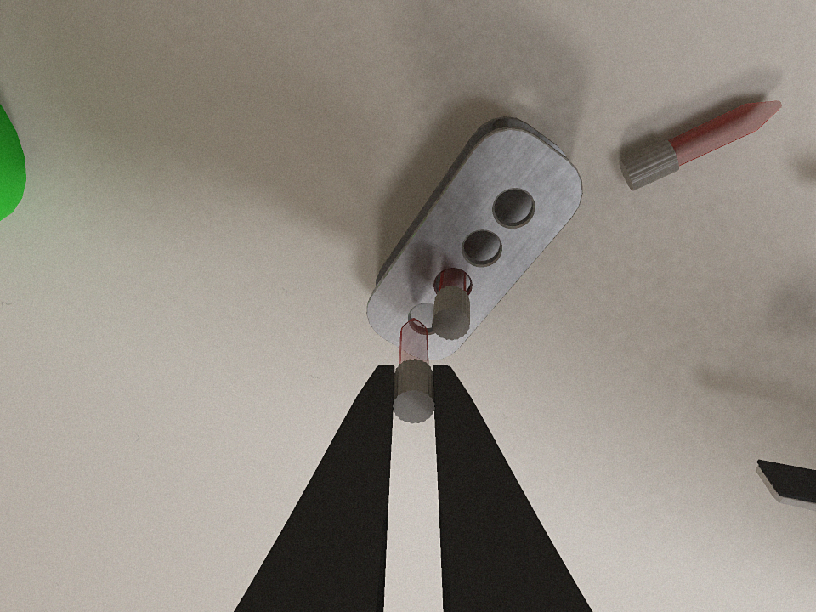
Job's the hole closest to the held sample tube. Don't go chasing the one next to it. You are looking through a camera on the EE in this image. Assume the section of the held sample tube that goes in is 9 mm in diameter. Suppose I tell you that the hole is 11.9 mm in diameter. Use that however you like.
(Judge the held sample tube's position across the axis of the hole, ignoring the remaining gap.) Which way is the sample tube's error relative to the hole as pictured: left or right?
Left

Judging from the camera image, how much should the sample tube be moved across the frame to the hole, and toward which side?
4.2 mm toward the right

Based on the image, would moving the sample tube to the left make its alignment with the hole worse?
Yes

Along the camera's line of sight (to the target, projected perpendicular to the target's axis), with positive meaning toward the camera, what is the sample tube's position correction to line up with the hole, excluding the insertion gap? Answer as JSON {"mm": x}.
{"mm": -1.3}

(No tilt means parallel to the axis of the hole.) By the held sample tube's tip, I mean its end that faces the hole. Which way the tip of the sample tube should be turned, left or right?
It should be turned to the right.

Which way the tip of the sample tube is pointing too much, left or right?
It points too much to the left.

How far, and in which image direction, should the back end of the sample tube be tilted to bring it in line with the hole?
5.0° to the left
